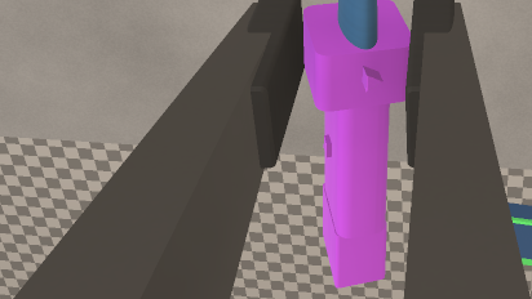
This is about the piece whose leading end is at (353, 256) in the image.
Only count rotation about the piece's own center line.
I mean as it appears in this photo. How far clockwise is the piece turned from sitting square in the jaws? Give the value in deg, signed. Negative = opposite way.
-18

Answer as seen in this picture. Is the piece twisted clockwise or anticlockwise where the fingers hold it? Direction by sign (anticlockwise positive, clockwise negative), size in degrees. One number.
18
